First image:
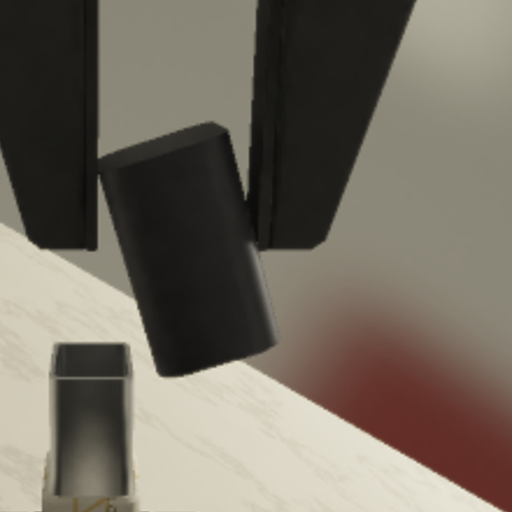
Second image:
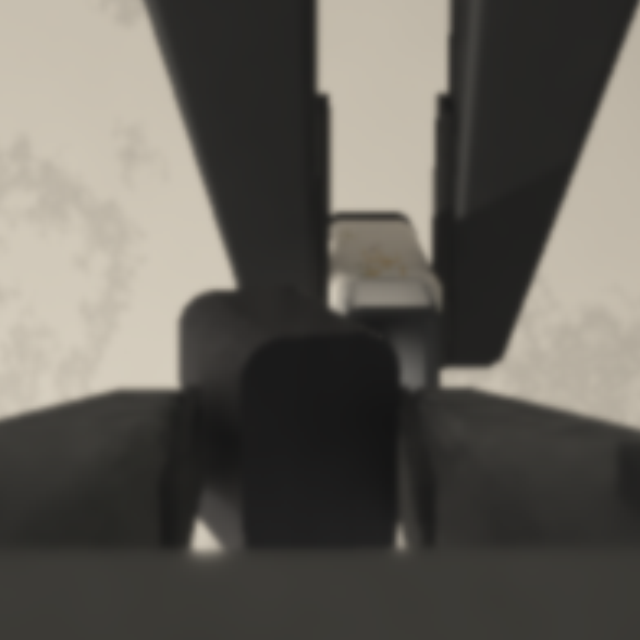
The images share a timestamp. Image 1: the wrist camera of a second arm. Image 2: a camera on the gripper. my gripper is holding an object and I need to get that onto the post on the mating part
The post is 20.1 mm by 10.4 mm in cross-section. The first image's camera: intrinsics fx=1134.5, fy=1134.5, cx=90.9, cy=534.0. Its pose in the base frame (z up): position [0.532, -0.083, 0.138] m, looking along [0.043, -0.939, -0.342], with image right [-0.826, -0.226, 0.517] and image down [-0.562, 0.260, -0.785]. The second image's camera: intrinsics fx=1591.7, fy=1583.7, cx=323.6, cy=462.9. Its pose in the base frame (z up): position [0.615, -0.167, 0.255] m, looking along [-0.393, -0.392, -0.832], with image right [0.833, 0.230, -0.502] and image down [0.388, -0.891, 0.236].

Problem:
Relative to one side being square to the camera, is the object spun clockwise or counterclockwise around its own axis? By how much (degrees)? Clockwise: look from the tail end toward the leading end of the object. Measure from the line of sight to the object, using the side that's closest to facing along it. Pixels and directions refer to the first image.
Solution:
2.0 deg counterclockwise
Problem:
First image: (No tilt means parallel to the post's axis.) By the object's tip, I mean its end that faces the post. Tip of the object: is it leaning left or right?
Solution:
Right.
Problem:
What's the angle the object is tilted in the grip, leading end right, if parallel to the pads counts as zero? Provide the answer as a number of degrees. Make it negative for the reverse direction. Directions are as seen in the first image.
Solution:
17.3
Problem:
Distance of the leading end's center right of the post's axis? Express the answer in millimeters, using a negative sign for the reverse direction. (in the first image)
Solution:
15
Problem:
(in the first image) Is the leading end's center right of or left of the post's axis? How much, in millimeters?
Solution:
15 mm right
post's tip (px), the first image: [91, 359]
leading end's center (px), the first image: [211, 341]
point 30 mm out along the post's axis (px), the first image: [91, 111]
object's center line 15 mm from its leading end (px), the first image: [180, 226]
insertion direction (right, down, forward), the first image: [0.00, 0.92, 0.38]
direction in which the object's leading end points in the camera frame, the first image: [0.30, 0.88, 0.37]
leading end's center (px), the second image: [249, 403]
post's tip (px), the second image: [392, 397]
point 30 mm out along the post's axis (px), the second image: [411, 480]
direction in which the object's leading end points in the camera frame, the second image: [-0.31, -0.27, 0.91]
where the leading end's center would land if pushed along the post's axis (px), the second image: [249, 397]
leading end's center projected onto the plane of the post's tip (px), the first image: [211, 359]
